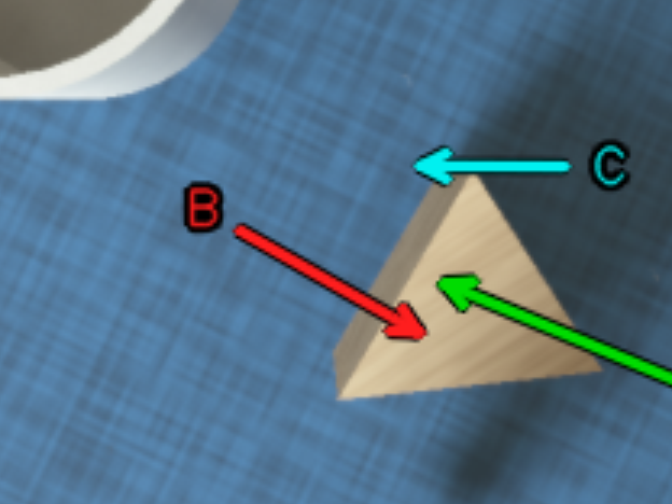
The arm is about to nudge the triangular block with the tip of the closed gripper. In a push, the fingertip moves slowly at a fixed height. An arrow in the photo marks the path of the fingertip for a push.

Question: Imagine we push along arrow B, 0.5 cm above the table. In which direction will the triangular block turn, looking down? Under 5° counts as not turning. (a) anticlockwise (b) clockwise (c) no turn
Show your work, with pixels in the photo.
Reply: The push goes from (239, 230) to (418, 332).
In the photo, it goes mostly right.
The center of mass is at (457, 294). Projected to the push's height, it's at (448, 283).
The push's line passes below the center of mass.
Pushing right, below the center of mass, turns it counterclockwise.
Answer: a
